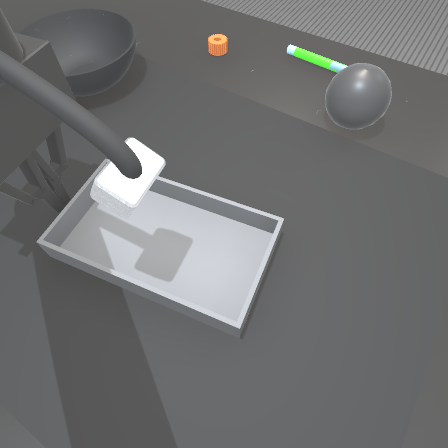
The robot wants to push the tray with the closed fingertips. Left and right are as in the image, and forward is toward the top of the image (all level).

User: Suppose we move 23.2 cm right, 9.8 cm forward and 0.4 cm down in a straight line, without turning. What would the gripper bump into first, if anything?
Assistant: The tray
